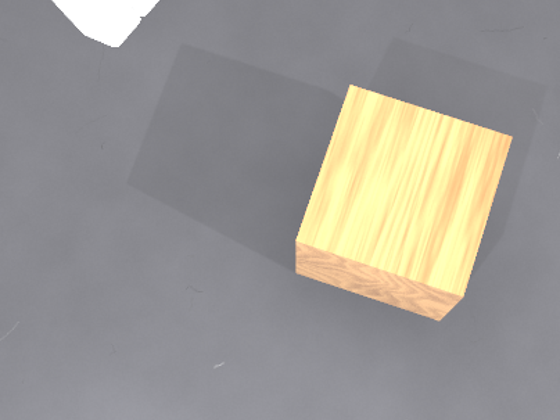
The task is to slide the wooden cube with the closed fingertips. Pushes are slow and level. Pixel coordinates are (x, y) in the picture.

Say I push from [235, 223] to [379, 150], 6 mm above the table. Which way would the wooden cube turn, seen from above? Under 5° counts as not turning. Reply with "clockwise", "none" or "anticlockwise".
clockwise
